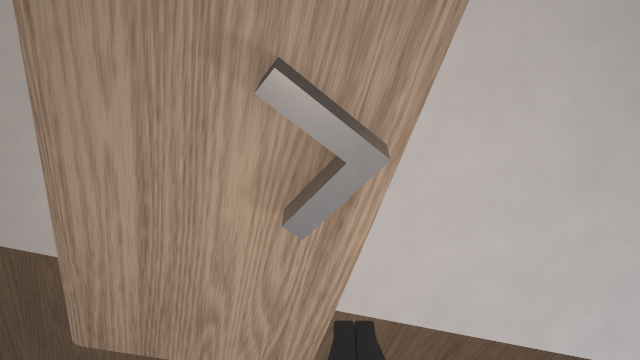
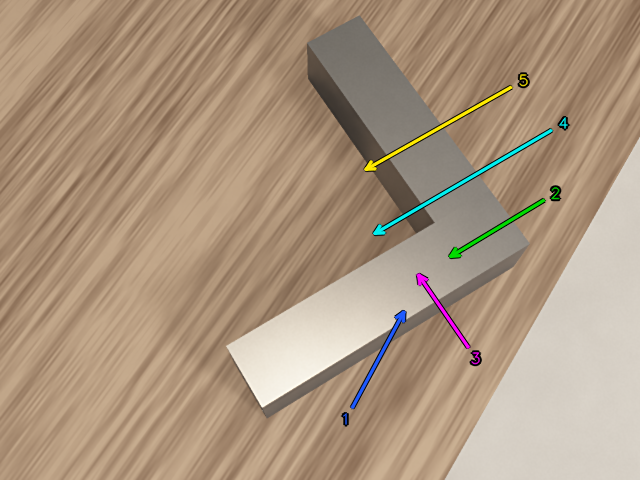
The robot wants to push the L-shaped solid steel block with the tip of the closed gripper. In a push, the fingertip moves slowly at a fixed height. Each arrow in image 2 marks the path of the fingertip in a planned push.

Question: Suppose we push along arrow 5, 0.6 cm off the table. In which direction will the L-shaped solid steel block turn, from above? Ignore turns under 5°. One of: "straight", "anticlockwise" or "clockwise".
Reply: anticlockwise
